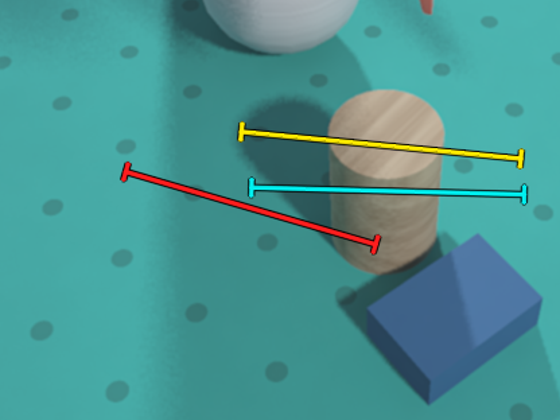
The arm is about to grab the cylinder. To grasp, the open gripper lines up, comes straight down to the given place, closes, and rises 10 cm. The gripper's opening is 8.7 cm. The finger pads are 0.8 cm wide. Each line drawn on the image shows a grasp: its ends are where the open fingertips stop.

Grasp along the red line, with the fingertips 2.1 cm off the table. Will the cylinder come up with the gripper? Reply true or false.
false
